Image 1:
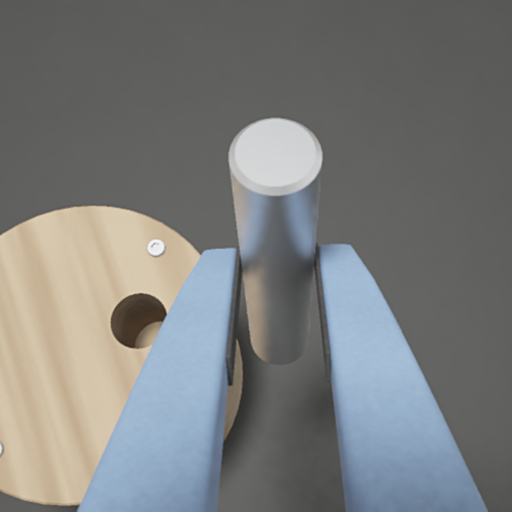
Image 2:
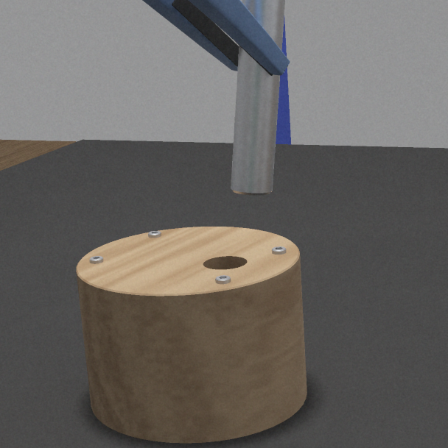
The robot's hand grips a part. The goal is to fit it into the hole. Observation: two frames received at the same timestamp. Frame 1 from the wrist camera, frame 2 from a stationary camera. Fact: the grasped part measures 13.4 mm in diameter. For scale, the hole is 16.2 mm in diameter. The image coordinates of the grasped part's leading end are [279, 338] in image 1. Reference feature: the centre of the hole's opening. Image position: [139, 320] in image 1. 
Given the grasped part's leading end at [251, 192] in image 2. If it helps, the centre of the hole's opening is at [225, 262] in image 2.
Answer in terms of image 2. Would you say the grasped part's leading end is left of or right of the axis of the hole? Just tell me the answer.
right
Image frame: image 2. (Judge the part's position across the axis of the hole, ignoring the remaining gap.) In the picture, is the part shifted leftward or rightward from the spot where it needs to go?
It's shifted rightward.
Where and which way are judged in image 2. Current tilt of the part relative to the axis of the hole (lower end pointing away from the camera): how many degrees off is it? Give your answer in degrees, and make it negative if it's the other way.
-4
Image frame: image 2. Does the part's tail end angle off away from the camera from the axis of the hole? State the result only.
yes
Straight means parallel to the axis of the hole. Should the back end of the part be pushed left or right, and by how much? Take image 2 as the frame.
Left, 7°
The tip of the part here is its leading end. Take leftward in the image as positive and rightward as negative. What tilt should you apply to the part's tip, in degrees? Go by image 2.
-7°
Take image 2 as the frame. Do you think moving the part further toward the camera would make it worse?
Yes
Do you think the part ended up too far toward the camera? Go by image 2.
Yes
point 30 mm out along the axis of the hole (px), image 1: [115, 291]
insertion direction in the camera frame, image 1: [0.00, 0.34, 0.94]
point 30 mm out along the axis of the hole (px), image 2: [219, 184]
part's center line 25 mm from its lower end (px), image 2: [256, 115]
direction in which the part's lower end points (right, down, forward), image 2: [-0.03, 0.97, 0.22]
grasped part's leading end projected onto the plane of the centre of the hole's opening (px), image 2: [258, 298]
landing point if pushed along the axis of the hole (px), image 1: [281, 366]
